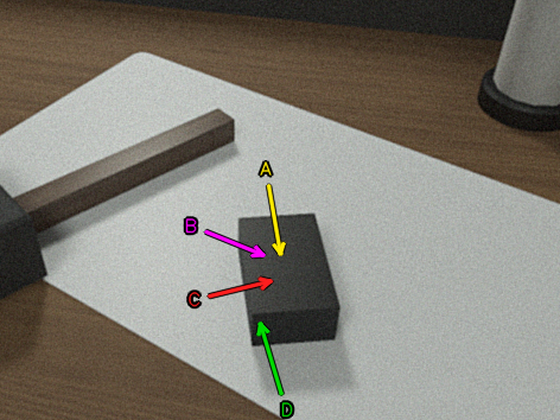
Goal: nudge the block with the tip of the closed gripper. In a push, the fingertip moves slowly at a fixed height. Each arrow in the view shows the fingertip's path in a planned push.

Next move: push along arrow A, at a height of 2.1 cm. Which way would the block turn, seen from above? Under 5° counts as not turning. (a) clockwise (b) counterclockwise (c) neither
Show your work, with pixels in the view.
The push goes from (268, 185) to (280, 253).
In the view, it goes mostly down.
The center of mass is at (284, 276). Projected to the push's height, it's at (285, 271).
The push's line passes through the center of mass.
Pushing down, through the center of mass, slides it with almost no turn.
Answer: c
